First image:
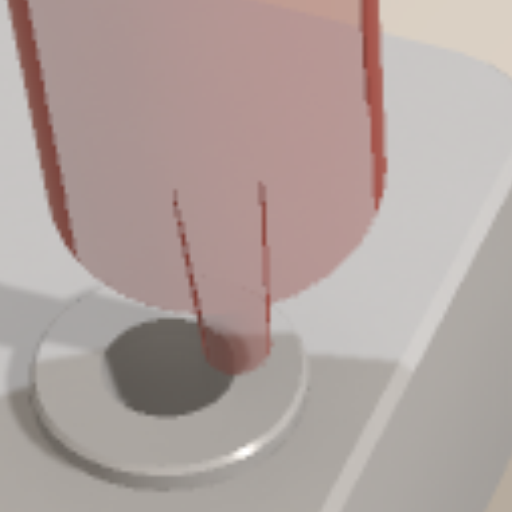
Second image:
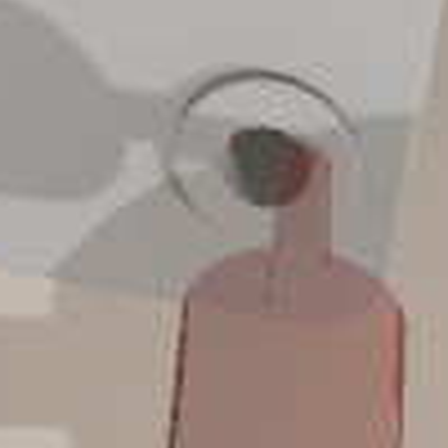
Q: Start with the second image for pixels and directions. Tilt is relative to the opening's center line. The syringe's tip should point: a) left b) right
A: b

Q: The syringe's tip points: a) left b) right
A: a

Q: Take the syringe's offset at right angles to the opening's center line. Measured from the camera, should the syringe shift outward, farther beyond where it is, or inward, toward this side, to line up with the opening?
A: Outward

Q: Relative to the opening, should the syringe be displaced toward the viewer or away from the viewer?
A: Away from the viewer

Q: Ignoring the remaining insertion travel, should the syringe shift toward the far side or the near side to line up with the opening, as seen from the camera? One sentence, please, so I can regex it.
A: It should shift toward the far side.

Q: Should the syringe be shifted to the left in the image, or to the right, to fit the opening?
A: It should be shifted to the left.

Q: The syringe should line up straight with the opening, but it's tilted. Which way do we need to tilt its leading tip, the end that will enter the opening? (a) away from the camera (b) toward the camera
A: a

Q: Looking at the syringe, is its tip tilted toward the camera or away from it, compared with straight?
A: toward
